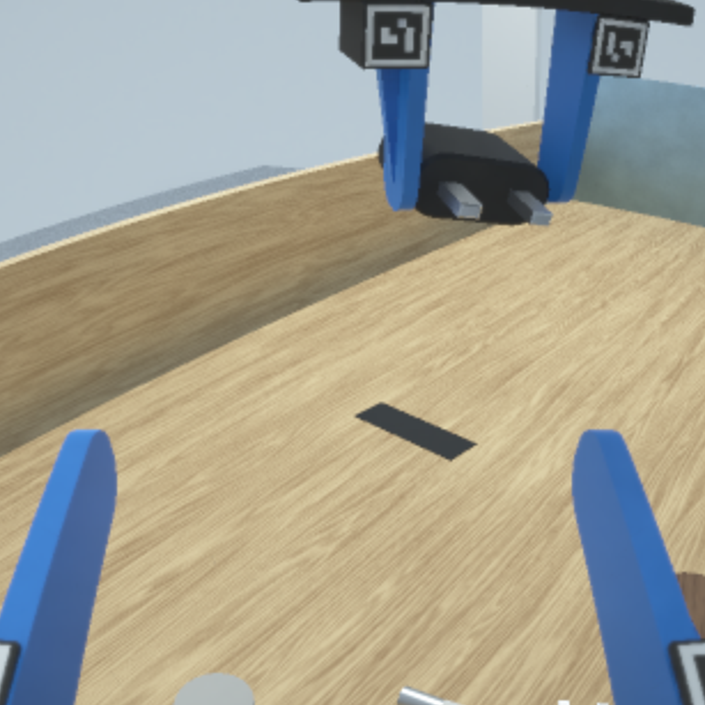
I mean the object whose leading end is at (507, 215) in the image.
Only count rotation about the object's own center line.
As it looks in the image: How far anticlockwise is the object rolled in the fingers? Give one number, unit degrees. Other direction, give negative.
-9
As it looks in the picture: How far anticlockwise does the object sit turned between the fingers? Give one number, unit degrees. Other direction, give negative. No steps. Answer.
-9
